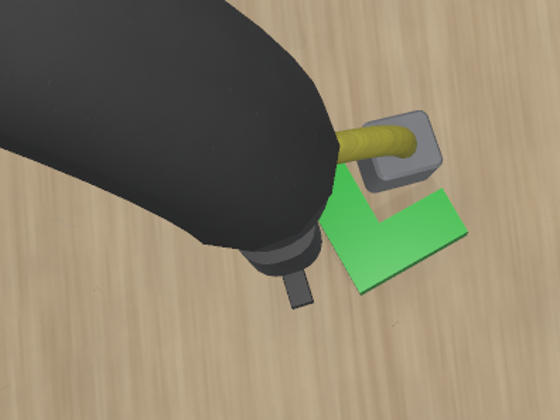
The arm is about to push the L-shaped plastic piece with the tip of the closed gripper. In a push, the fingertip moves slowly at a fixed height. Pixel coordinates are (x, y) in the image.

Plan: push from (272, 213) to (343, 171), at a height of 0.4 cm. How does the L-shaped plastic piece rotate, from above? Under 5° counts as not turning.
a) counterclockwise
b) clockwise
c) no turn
b
